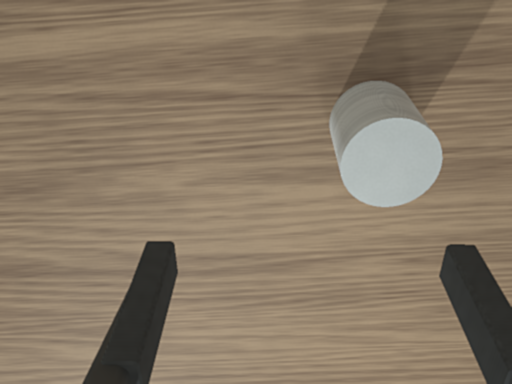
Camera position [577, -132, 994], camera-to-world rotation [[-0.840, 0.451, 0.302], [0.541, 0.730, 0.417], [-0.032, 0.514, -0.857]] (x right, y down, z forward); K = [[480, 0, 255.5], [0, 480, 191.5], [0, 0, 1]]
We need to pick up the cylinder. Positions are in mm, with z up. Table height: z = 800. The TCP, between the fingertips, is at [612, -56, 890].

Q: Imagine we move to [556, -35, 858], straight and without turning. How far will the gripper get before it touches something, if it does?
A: All the way
